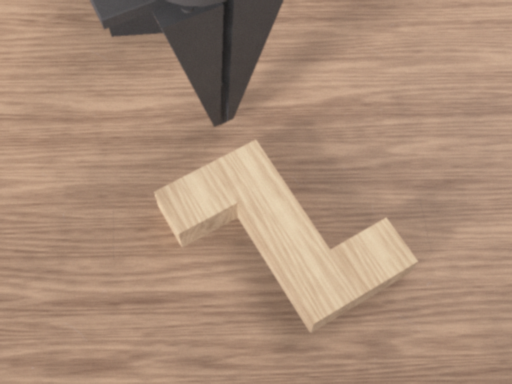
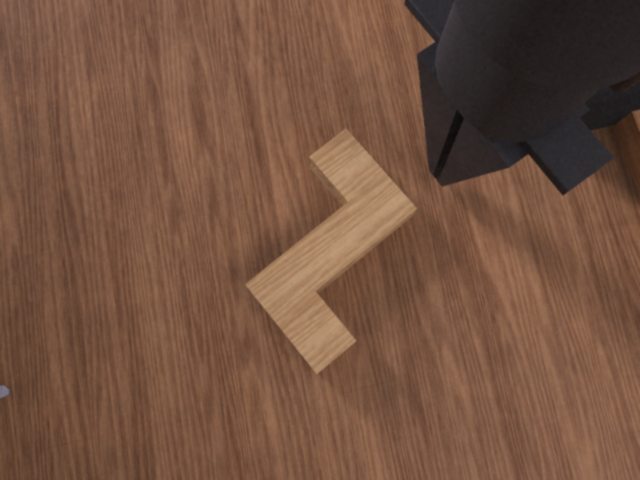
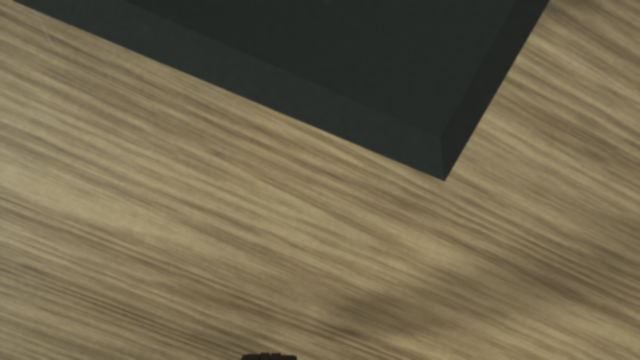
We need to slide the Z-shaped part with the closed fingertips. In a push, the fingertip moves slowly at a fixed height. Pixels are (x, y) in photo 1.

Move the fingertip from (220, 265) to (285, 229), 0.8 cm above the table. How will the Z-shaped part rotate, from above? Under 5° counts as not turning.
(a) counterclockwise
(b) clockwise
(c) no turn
c
